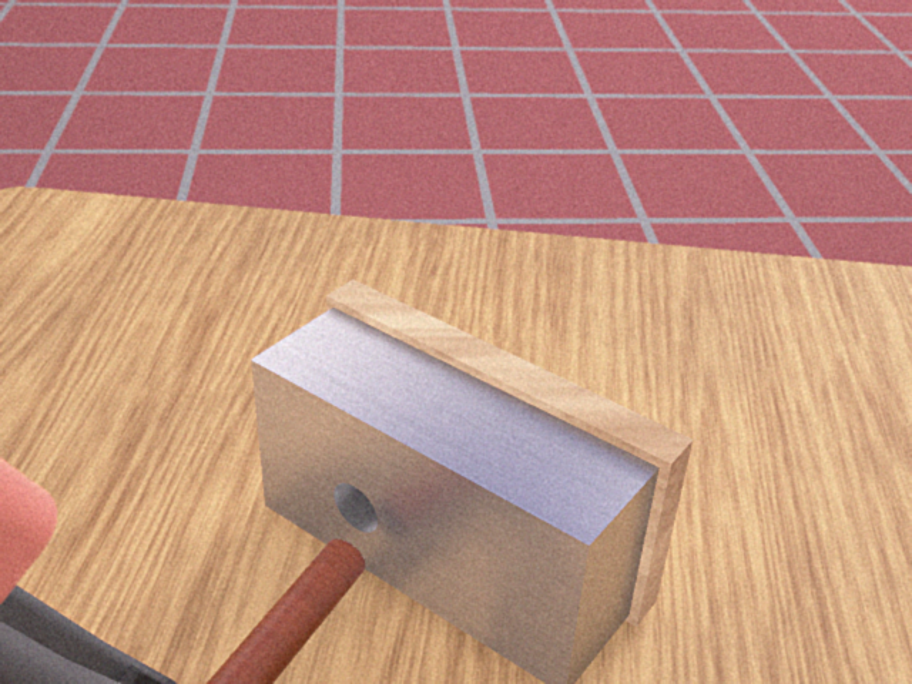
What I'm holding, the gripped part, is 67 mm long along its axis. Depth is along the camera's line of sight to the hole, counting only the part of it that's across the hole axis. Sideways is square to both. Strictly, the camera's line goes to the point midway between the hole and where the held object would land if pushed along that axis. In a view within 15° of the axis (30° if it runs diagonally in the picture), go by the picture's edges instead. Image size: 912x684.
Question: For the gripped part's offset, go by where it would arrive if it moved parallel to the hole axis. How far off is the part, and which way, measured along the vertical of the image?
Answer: 6.8 mm toward the bottom
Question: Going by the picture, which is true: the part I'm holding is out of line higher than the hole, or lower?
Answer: lower
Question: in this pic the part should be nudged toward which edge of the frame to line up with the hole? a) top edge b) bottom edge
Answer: a
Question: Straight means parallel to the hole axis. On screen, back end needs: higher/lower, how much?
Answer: Higher, 7°
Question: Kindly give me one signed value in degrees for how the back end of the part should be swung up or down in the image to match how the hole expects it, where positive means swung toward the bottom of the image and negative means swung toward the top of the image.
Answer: -7°
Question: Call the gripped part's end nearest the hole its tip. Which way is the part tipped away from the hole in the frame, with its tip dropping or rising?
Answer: rising
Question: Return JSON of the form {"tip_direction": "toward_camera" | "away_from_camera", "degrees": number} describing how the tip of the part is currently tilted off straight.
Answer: {"tip_direction": "away_from_camera", "degrees": 5}
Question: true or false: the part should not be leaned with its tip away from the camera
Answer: true
